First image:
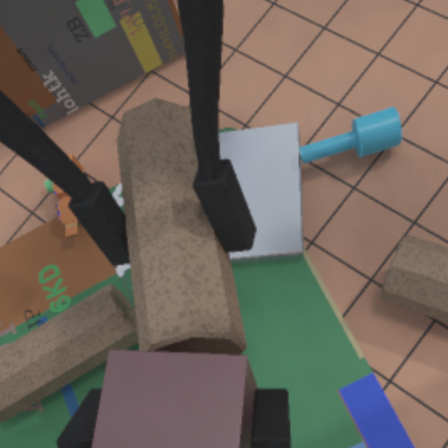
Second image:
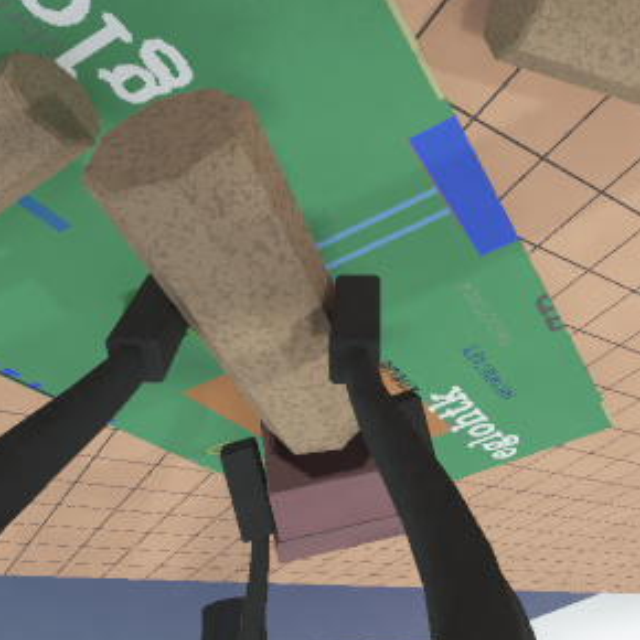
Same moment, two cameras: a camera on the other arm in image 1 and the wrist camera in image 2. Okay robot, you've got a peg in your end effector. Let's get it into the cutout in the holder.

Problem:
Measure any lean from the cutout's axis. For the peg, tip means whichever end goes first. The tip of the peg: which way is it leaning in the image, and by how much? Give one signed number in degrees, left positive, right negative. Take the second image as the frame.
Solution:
-15°
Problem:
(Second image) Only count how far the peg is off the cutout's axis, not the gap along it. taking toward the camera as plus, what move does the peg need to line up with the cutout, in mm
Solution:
+1.9 mm
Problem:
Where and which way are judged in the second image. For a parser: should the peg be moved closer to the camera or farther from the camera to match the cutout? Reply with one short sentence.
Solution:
It should be moved closer to the camera.
